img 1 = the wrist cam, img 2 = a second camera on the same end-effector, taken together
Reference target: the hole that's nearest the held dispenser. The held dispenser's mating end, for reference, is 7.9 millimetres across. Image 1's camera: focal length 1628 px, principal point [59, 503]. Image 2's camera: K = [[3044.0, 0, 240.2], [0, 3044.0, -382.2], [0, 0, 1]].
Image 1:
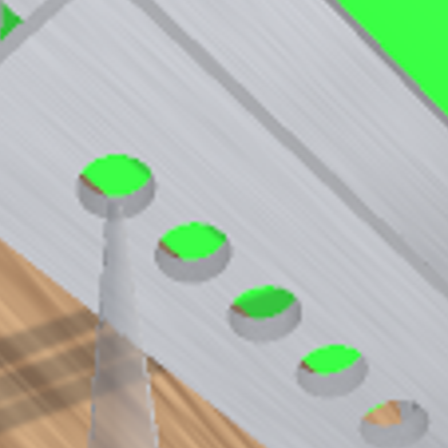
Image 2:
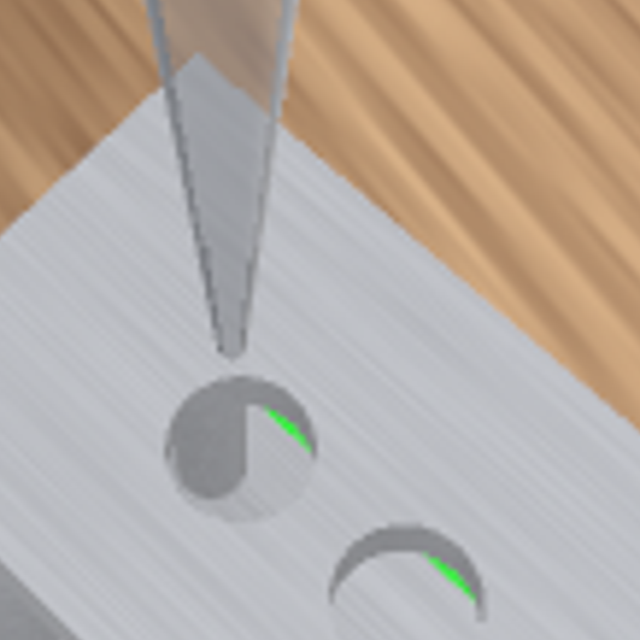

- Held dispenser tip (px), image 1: [114, 208]
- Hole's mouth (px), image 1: [116, 187]
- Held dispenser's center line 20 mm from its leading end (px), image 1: [119, 339]
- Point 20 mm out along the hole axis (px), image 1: [120, 311]
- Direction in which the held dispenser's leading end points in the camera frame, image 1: [0.00, -0.73, 0.68]
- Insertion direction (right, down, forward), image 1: [0.00, -0.73, 0.68]
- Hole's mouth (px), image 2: [241, 448]
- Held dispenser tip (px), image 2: [231, 346]
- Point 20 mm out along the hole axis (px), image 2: [237, 302]
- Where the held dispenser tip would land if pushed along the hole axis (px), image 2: [232, 398]
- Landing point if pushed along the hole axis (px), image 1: [113, 164]
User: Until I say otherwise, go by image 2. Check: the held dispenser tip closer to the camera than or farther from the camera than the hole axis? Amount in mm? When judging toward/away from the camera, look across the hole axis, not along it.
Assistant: 2.9 mm farther
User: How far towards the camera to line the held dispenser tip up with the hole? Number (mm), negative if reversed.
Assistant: 2.9
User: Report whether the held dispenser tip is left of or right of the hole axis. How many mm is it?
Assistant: 0.4 mm left
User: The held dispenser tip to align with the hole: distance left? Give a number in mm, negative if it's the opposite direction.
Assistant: -0.4
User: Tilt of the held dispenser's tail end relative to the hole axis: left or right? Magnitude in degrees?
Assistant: 0.0°
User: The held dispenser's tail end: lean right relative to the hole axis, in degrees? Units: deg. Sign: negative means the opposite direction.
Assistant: 0.0
